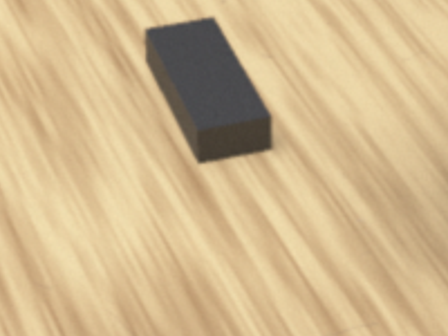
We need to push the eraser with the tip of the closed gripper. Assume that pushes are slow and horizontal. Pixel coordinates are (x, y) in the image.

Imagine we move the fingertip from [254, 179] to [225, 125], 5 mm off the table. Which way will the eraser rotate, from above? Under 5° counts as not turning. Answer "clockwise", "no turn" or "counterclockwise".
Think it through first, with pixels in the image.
In the image, it goes mostly up.
The center of mass is at [206, 87].
The push's line passes through the center of mass.
Pushing up, through the center of mass, slides it with almost no turn.
Answer: no turn
